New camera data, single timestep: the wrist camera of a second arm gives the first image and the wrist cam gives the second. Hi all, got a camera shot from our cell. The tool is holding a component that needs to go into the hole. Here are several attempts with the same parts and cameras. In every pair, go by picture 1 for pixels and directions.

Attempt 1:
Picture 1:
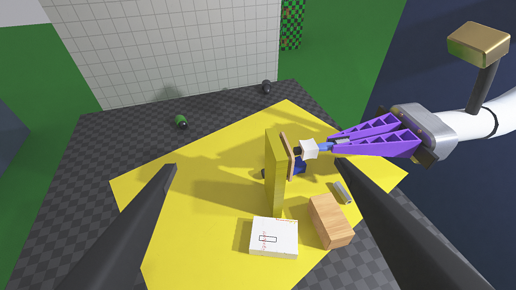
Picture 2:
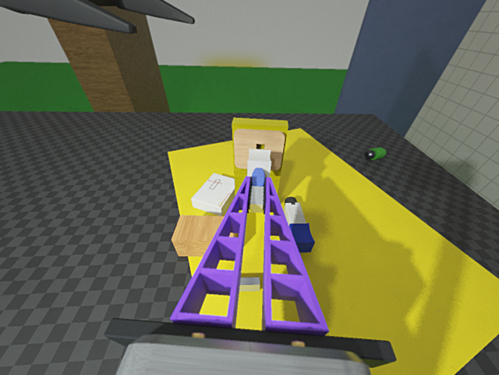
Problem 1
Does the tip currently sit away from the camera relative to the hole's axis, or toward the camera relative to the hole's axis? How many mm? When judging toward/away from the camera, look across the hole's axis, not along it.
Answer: 0 mm
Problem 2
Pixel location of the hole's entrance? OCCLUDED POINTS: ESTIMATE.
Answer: [287, 152]
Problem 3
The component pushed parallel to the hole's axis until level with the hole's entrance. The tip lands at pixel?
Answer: [287, 152]
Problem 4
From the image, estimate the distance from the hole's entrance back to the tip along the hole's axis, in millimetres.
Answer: 9 mm

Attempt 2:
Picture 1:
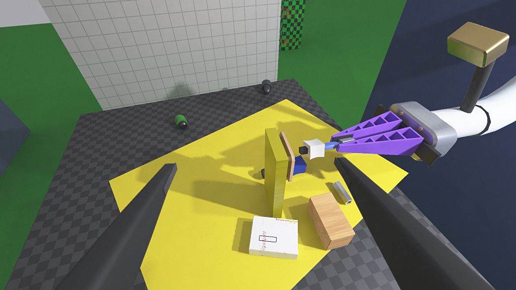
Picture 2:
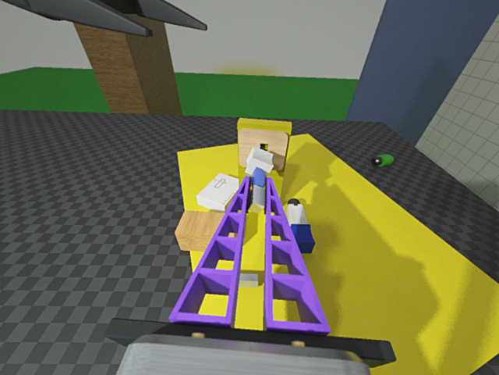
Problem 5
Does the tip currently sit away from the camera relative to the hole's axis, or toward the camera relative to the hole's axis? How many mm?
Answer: toward, 4 mm
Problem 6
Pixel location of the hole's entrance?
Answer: [287, 152]
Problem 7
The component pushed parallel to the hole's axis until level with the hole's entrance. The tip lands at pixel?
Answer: [287, 152]
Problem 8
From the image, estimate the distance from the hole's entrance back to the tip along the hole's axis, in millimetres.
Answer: 15 mm
